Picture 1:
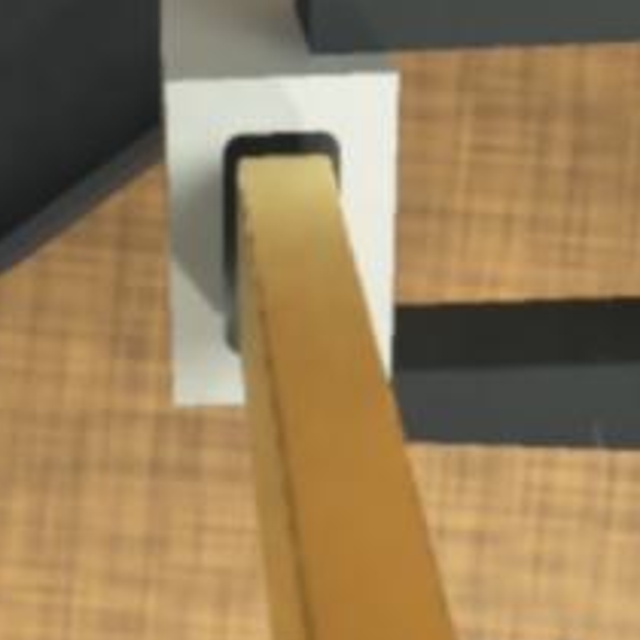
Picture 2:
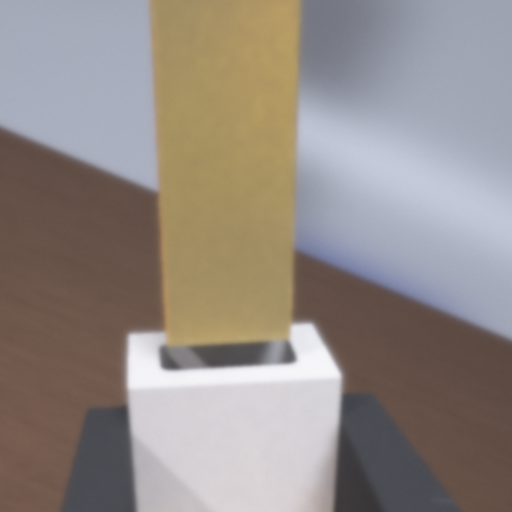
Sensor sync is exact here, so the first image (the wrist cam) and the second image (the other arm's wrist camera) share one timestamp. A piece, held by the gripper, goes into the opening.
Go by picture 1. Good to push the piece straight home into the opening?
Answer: Yes. It's lined up and straight, so push it straight in.
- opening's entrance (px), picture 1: [281, 245]
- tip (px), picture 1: [283, 259]
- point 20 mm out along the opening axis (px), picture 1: [305, 377]
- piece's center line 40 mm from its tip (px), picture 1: [342, 584]
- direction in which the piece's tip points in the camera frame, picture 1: [0.03, -0.46, 0.89]
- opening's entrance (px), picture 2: [226, 353]
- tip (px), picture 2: [226, 332]
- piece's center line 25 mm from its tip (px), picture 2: [223, 58]
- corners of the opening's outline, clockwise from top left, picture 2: [157, 344], [288, 336], [301, 364], [160, 372]
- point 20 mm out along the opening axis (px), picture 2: [224, 147]
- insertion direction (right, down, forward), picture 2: [0.07, 0.90, 0.44]
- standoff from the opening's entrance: 2.3 mm
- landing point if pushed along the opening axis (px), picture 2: [226, 353]
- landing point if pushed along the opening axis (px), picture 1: [281, 245]
